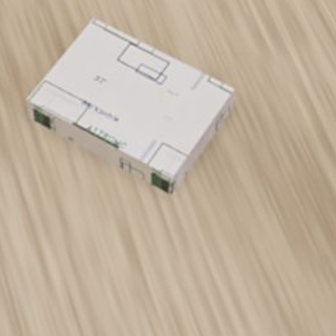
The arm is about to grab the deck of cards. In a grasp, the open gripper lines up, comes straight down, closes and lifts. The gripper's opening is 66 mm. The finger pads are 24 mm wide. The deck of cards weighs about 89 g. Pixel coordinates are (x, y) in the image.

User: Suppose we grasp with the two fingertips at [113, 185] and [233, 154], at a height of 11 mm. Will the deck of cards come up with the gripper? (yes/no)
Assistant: no
